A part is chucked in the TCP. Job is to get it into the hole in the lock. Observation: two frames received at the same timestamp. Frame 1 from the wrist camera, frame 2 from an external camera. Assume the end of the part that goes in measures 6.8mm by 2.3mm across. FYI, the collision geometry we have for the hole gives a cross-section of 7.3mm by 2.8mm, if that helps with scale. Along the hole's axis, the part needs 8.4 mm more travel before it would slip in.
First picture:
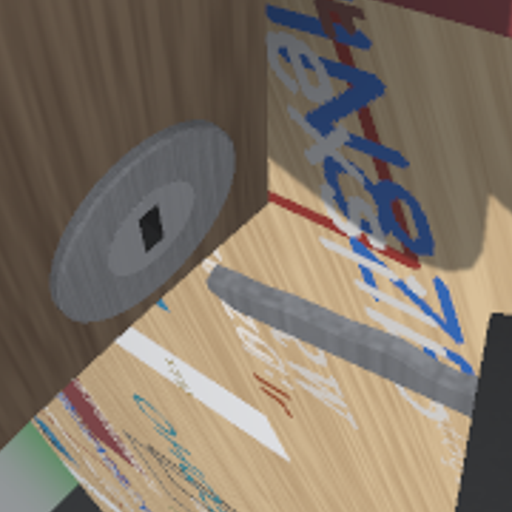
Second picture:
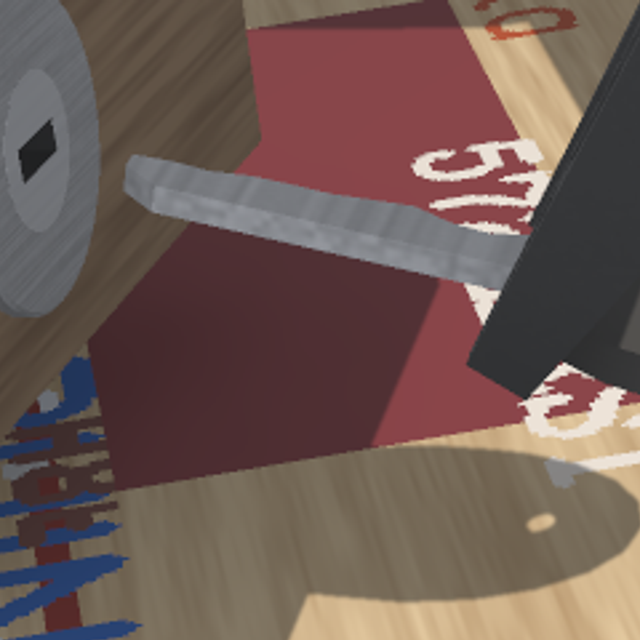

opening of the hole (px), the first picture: (151, 228)
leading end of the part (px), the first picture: (212, 276)
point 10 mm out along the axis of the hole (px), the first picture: (214, 283)
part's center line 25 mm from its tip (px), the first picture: (419, 369)
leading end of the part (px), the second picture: (128, 172)
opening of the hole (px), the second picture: (37, 150)
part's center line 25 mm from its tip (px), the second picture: (433, 241)
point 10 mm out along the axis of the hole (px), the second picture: (153, 150)
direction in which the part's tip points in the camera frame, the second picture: [-0.97, -0.24, 0.10]
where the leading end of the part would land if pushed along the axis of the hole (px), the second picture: (30, 172)
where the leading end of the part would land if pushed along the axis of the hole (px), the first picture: (160, 231)
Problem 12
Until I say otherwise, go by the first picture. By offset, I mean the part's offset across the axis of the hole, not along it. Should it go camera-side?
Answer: Yes.
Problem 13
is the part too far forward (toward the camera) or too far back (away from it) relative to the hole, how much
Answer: too far back, 2.1 mm
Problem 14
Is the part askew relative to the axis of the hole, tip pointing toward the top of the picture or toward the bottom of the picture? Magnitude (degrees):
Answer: down, 15.7°
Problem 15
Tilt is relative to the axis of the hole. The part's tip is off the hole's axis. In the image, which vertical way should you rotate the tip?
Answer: Up
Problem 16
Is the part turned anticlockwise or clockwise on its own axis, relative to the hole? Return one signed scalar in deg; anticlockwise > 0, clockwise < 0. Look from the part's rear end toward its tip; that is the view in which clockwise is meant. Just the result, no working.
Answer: 1.7
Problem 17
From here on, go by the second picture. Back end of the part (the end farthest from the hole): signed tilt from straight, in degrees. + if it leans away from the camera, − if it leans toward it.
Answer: 9.9°
